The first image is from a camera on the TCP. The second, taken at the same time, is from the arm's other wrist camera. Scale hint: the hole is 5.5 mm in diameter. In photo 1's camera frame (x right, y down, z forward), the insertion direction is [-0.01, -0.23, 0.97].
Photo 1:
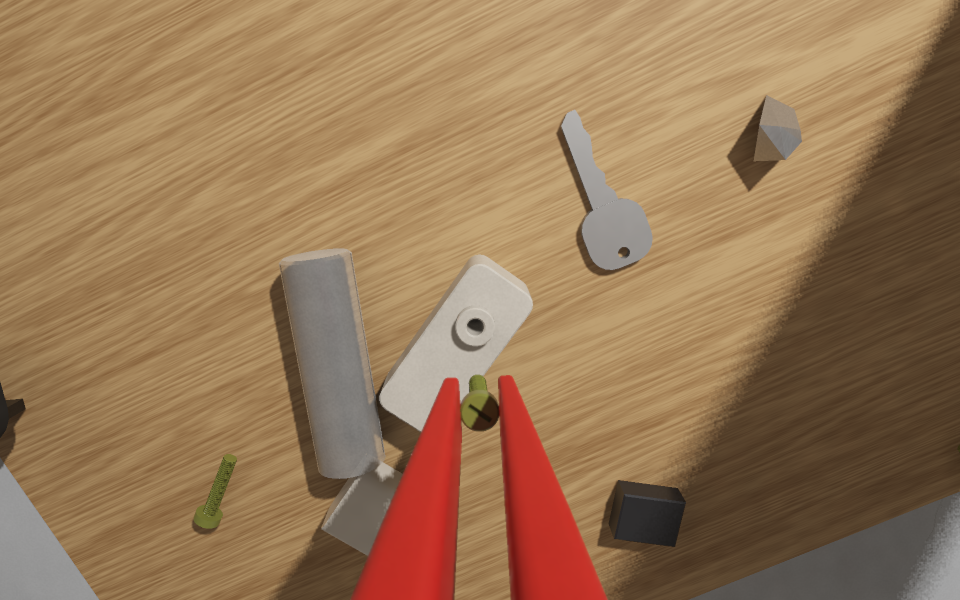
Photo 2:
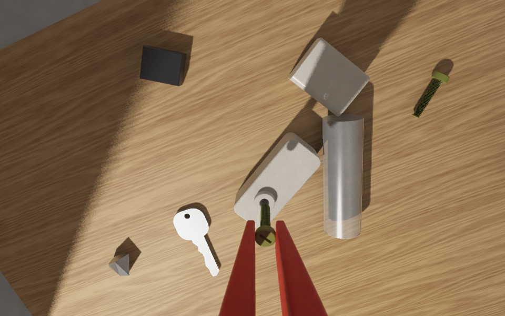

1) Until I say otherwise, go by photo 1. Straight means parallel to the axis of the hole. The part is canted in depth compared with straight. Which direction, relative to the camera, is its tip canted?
Away from the camera
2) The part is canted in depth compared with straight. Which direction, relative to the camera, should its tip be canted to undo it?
Toward the camera
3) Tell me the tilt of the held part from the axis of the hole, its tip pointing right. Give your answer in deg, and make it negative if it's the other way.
-1
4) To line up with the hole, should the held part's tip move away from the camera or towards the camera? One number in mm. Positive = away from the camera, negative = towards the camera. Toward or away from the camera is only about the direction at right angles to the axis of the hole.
-8.8
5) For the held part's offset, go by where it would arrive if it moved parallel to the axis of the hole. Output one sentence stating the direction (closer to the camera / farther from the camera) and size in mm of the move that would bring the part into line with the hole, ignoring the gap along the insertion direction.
Move it 8.8 mm closer to the camera.
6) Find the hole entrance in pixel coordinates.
(475, 327)
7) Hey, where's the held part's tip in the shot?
(477, 382)
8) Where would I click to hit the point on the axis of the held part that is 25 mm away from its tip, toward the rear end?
(479, 410)
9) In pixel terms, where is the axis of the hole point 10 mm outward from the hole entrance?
(475, 336)
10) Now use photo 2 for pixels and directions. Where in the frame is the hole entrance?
(264, 203)
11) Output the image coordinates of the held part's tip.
(265, 207)
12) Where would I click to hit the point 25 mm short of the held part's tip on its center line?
(265, 235)
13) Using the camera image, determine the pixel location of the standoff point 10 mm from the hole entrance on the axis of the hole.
(264, 210)
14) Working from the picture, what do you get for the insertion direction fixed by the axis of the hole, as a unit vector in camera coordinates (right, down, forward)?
[0.02, -0.30, 0.96]
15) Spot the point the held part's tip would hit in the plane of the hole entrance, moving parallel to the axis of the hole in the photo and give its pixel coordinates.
(264, 189)
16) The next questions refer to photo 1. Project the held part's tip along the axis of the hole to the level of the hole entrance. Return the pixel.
(477, 354)
